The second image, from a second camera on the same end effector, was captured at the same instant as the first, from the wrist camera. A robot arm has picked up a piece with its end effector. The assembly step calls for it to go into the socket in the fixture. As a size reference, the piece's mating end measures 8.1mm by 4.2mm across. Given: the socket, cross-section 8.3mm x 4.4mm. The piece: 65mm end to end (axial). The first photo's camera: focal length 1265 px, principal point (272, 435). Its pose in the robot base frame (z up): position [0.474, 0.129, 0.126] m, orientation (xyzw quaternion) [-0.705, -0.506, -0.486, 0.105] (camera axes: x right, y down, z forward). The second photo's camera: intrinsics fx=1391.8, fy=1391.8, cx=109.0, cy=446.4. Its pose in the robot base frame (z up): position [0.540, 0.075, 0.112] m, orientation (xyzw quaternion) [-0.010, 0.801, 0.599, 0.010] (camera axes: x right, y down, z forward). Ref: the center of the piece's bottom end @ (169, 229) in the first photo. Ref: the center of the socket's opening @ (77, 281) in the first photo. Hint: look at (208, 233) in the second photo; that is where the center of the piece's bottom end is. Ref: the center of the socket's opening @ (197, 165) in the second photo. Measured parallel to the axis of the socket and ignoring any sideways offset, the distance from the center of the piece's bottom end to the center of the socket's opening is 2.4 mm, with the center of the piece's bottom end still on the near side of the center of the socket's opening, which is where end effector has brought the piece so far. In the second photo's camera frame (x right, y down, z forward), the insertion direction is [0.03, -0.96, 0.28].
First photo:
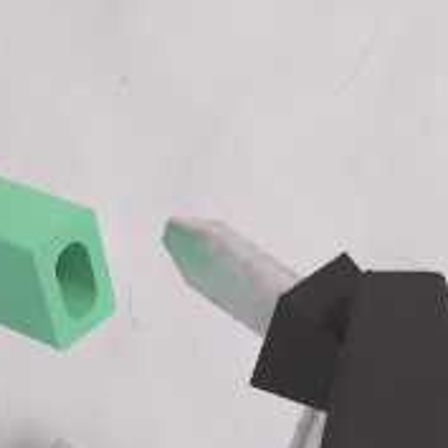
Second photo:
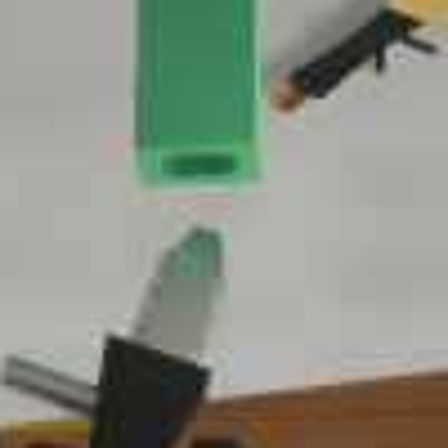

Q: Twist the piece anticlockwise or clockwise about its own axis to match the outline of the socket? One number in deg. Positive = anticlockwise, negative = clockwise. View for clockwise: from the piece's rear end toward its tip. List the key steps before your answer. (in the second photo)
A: Across its tip, its midline runs from (193, 227) to (223, 238)
Matched to the socket, that would run from (193, 229) to (223, 237)
So it's rolled about 9° clockwise
Answer: 9
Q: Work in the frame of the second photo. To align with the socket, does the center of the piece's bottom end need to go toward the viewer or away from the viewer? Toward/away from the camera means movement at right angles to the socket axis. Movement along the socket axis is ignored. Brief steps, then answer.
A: The second photo: tip at (208, 233), socket at (197, 165)
The first photo: tip at (169, 229), socket at (77, 281)
Let g be the gap along the axis, d the offset away from the second photo's camera, and s the offset to the right in the second photo
s ≈ 1.2 mm
In the second photo it looks 7.3 mm out along the axis: 0.88 g + 0.47 d = 7.3
In the first photo it looks -8.2 mm across the axis (down is positive): -0.67 d - 0.74 s = -8.2
Solving: g = 2.5 mm, d = 10.9 mm
Answer: toward
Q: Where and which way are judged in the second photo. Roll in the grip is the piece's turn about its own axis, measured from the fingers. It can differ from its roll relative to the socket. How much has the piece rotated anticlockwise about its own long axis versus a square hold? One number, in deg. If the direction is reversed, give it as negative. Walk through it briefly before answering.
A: Across its tip, its midline runs from (193, 227) to (223, 238)
Square in the fingers, that would run from (193, 227) to (223, 238)
So it's rolled about 0°
Answer: 0
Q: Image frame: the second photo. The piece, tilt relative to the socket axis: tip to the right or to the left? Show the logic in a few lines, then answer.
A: Tip at (208, 233)
20 mm back along its center line: (145, 398)
If it were straight, that would be at (206, 407)
The difference has a component of 61.6 px to the left
At about 9.53 px/mm, that's 61.6 / 9.53 = 6.5 mm
Its rear end leans asin(6.5 / 20) = 19° that way, so its tip points to the right
Answer: right
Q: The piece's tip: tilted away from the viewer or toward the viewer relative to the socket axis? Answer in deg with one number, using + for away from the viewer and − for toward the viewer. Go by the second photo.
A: -1
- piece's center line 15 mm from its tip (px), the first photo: (285, 310)
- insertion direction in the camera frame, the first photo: [-0.79, -0.34, 0.51]
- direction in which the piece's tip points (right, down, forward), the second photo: [0.35, -0.91, 0.24]
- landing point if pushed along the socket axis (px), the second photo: (208, 213)
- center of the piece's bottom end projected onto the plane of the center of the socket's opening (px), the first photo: (151, 222)
